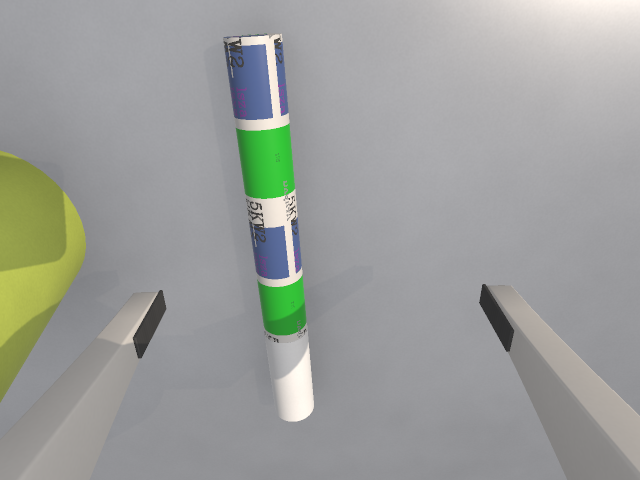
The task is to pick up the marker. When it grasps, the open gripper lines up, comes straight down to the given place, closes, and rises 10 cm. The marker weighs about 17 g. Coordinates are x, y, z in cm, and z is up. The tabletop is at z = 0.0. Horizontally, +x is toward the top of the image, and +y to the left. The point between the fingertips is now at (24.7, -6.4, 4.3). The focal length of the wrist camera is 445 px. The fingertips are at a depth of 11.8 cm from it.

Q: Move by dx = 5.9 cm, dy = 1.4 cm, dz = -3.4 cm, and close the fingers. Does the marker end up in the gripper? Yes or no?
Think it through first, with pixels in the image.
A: Open fingertips: (116, 50) and (422, 44)
Their height above the table: 0.8 cm
Way in: clear.
The fingers overlap it by 0.8 cm from their tips.
Width at the pads: 1.5 cm
Once gripped, the pads press on it about 5° from head-on.
Weight: about 17 g
Center of mass: (278, 260), 6.8 cm horizontally from the middle of where it's gripped
The pads can hold that.
Answer: Yes

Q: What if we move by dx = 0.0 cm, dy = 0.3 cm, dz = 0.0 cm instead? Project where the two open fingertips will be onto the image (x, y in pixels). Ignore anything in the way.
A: (153, 299) and (469, 293)

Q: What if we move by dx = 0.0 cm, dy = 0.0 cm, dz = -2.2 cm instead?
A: (186, 258) and (456, 252)

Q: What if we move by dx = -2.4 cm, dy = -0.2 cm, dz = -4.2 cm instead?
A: (215, 288) and (439, 283)

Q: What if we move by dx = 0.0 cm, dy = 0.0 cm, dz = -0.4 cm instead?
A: (168, 291) and (476, 285)

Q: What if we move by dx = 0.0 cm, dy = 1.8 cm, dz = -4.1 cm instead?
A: (147, 231) and (388, 226)

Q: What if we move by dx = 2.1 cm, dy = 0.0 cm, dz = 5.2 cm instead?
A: (27, 388) and (627, 376)
